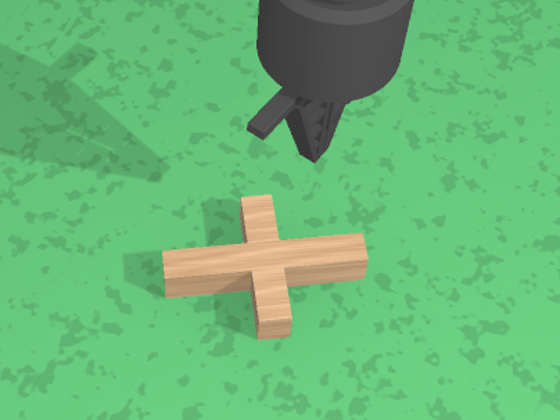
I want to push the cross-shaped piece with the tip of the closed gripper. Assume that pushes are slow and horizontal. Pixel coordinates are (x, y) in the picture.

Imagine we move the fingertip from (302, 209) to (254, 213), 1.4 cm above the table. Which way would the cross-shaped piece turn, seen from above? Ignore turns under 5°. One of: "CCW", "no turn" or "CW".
CCW
